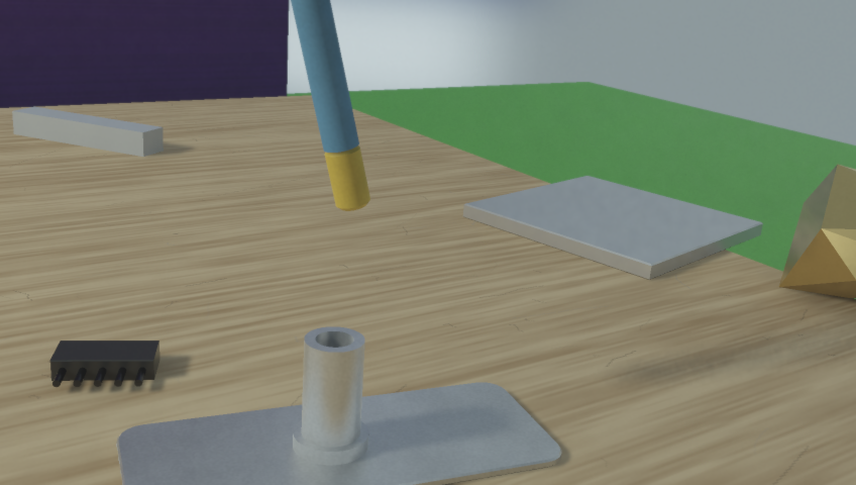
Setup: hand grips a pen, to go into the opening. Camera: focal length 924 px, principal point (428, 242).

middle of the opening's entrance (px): (334, 339)
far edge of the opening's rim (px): (335, 331)
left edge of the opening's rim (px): (315, 338)
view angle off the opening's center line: 65.3°

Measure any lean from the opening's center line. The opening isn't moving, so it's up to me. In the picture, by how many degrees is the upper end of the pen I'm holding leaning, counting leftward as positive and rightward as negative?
13.7°
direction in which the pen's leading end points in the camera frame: [0.17, 0.91, 0.38]

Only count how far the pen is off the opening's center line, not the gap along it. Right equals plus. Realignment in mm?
-3 mm

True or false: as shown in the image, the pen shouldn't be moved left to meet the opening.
False

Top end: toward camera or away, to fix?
away

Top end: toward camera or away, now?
toward
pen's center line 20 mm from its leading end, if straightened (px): (357, 121)

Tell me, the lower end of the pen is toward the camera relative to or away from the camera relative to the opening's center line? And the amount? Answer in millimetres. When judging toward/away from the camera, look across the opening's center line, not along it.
15 mm away

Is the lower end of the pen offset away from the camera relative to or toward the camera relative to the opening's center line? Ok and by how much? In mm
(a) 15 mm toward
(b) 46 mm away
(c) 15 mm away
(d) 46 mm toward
c
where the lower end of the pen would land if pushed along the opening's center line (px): (349, 314)
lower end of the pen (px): (354, 205)
